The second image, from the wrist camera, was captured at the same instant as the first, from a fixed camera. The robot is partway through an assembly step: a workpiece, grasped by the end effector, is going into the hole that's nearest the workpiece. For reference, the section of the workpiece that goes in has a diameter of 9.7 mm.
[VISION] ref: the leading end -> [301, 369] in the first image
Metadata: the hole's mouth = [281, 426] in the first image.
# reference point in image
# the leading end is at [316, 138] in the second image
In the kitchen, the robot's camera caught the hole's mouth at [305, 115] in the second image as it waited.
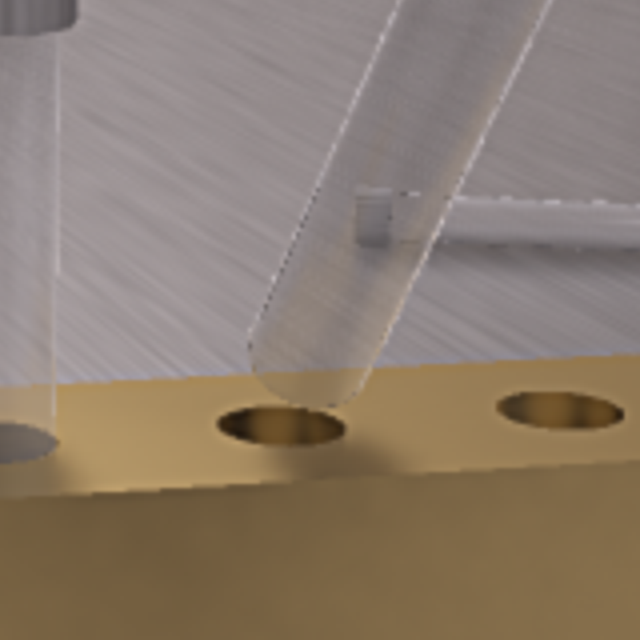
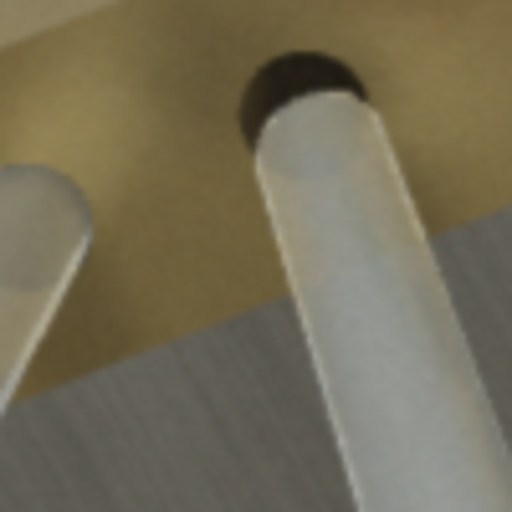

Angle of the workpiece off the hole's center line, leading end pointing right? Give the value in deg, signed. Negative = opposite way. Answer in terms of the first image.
-18
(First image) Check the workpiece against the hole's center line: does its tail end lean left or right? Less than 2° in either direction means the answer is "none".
right
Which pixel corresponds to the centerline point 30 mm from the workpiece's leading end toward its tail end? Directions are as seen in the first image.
[440, 73]
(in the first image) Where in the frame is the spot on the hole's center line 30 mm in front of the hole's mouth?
[294, 52]
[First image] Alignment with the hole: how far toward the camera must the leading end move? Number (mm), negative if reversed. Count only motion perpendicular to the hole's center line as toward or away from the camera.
-0.1
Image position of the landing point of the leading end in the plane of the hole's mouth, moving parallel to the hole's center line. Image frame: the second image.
[323, 115]
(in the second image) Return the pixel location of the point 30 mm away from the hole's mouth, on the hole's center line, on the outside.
[248, 291]
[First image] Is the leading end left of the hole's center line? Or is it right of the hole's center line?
right
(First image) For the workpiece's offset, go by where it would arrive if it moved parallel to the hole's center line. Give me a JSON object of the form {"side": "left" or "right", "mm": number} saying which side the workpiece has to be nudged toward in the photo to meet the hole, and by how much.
{"side": "left", "mm": 1.4}
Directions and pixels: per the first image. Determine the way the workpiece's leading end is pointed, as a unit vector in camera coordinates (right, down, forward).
[-0.26, 0.74, 0.62]
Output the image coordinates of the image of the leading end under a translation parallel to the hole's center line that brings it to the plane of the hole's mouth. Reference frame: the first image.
[299, 427]
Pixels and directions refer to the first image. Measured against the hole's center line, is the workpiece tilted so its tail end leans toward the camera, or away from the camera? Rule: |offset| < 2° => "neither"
toward
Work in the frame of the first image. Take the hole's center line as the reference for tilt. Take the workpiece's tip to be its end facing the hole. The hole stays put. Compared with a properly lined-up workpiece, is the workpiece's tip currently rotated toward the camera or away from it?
The tip is rotated 24° away from the camera.
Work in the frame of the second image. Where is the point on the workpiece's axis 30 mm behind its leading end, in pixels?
[428, 465]
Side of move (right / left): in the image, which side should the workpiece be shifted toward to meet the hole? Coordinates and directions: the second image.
Left
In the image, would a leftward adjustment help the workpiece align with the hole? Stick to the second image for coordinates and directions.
Yes
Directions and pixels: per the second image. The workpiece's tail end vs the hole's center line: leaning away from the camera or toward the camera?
away
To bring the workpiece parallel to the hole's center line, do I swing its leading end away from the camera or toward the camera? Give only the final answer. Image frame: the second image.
away
